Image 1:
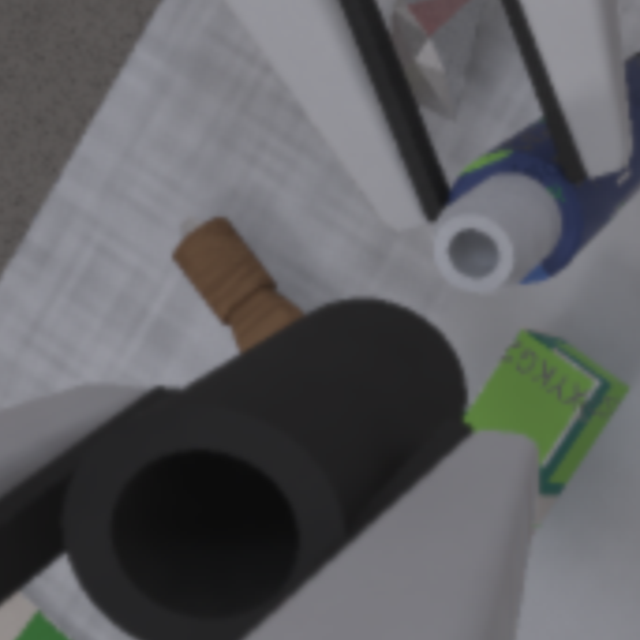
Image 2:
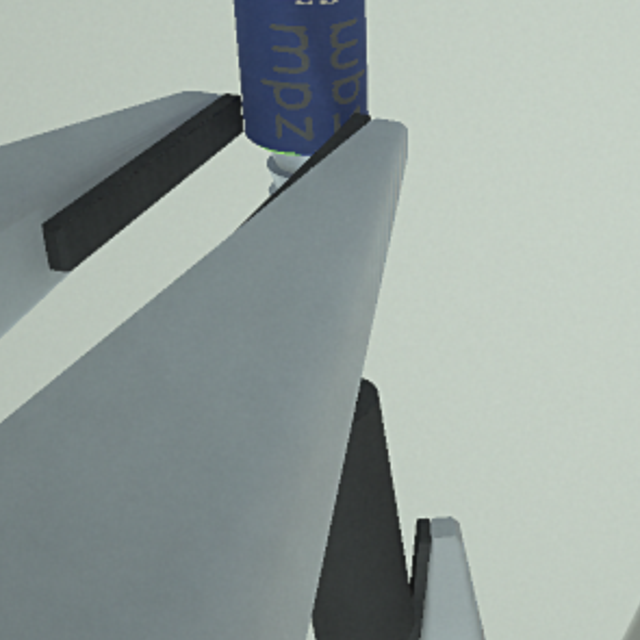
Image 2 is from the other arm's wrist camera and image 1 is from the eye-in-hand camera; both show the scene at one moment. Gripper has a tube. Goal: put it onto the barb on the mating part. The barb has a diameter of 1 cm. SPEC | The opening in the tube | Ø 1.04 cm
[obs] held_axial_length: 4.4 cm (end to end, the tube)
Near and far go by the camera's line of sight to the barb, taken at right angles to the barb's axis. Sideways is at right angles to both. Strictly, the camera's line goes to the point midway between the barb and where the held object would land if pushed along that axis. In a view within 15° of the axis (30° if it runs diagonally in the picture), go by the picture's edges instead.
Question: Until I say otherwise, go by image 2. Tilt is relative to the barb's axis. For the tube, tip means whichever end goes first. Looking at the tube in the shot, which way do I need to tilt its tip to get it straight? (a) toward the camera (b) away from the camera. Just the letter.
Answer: a
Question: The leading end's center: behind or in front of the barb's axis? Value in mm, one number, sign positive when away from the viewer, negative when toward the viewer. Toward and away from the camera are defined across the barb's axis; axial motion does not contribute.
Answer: +4
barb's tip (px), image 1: [473, 253]
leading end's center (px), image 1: [370, 390]
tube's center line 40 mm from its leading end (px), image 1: [227, 516]
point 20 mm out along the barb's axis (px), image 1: [410, 306]
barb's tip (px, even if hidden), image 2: [313, 239]
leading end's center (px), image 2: [323, 402]
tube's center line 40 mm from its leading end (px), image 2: [362, 608]
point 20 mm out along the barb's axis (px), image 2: [320, 361]
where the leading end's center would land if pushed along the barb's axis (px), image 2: [314, 222]
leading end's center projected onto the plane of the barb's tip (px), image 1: [473, 296]
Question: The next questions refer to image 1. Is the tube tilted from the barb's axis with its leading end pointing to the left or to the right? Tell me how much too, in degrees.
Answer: left, 7°
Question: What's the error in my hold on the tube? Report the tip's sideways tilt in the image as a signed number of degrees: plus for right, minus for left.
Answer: -7°
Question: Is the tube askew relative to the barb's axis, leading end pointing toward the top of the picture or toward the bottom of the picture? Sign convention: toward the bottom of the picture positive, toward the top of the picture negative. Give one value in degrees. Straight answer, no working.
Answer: +6
